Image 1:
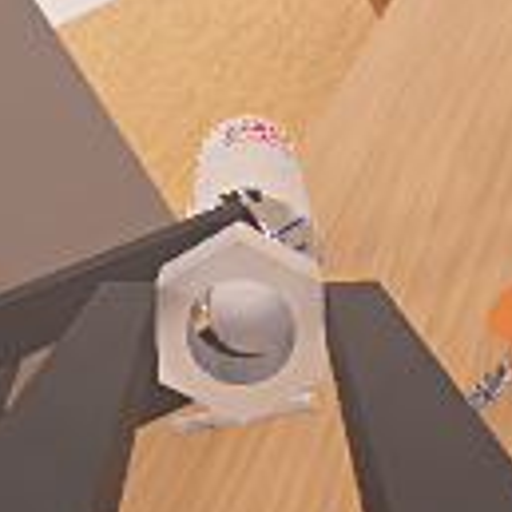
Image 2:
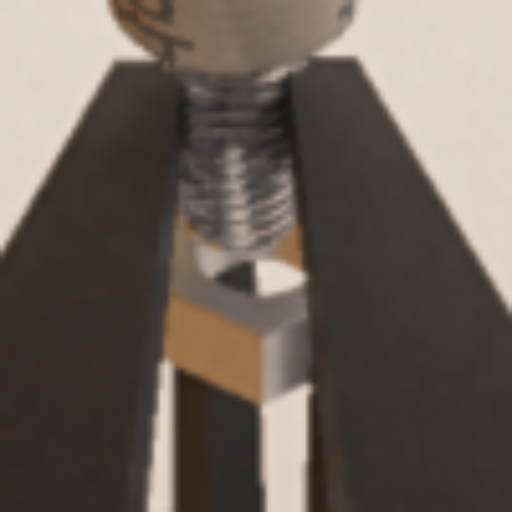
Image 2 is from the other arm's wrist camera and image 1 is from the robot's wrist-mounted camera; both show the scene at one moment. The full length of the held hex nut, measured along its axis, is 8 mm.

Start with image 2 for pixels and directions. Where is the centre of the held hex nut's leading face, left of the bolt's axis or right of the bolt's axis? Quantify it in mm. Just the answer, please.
Right, 2 mm
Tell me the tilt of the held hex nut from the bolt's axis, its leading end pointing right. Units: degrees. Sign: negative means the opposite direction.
0
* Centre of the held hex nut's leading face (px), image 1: [241, 308]
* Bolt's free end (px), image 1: [252, 310]
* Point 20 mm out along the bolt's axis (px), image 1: [254, 372]
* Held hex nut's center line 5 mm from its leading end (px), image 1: [241, 322]
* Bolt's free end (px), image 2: [237, 207]
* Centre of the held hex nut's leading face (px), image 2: [259, 241]
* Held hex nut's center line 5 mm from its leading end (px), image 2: [259, 282]
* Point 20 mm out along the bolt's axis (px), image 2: [240, 365]
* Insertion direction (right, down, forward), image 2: [-0.02, -0.80, -0.60]
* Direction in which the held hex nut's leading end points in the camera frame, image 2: [-0.03, -0.81, -0.59]
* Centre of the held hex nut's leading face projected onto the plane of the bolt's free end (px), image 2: [259, 209]
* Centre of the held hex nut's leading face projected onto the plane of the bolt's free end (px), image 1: [241, 298]
